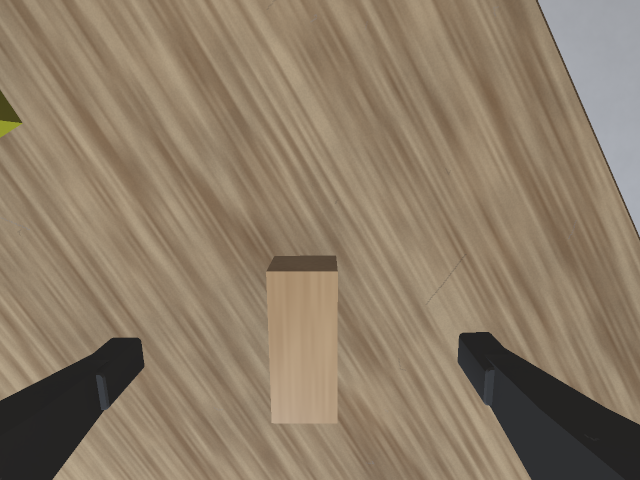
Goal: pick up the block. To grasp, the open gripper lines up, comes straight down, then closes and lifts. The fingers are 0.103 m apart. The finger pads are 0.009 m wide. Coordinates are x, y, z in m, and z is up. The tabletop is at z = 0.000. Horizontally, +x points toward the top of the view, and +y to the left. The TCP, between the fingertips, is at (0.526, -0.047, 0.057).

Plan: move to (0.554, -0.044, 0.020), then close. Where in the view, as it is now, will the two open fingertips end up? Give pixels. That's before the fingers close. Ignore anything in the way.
(170, 247) and (424, 242)

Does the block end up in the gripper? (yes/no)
no

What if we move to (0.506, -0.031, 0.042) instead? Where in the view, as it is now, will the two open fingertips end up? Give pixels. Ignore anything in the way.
(124, 381) and (396, 378)

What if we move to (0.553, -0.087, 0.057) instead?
(261, 274) and (593, 268)

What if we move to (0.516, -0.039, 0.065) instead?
(109, 395) and (439, 391)

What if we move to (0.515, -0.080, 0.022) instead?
(261, 337) and (508, 333)

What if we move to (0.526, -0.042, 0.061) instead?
(119, 360) and (445, 355)

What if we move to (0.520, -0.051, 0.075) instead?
(128, 403) and (491, 399)

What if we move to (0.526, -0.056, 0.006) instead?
(213, 298) and (439, 294)
